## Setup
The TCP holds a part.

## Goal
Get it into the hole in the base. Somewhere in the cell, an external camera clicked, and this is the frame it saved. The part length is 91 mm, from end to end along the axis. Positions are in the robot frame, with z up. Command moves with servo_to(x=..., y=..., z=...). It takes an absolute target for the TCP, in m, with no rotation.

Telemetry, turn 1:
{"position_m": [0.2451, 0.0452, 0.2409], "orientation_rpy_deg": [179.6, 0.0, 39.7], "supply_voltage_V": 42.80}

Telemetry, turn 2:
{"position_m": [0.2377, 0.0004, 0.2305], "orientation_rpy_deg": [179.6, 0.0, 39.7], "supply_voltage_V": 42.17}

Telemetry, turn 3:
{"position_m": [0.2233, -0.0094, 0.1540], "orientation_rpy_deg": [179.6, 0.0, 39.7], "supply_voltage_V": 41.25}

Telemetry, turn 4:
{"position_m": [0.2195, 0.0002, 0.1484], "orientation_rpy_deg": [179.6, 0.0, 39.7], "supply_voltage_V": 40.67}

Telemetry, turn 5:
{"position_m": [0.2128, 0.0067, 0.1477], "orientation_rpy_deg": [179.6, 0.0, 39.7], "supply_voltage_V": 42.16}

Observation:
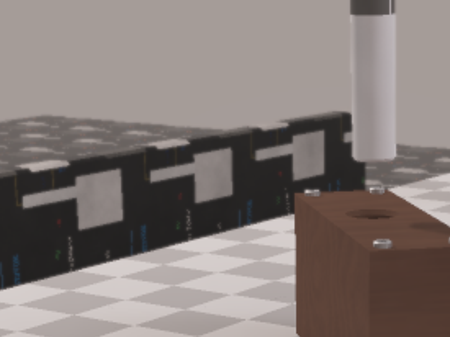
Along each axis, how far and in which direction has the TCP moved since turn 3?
[-0.0105, 0.0161, -0.0063]

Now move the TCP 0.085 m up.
servo_to(x=0.2128, y=0.0067, z=0.2327)
